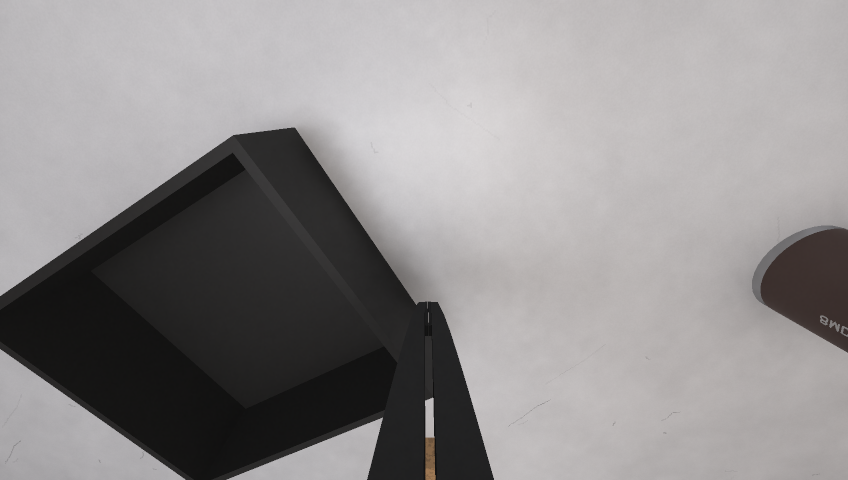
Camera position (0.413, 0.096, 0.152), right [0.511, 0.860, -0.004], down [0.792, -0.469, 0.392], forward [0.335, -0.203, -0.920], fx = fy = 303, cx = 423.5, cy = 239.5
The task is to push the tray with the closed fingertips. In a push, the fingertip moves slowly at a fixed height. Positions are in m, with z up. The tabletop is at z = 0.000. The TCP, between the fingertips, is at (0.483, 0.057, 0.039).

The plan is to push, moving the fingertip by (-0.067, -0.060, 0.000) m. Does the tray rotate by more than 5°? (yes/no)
yes

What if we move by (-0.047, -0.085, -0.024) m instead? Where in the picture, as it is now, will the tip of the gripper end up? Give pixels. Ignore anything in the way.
(240, 283)

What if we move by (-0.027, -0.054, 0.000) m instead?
(294, 314)

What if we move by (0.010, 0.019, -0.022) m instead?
(469, 278)

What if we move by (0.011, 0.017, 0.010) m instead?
(477, 321)
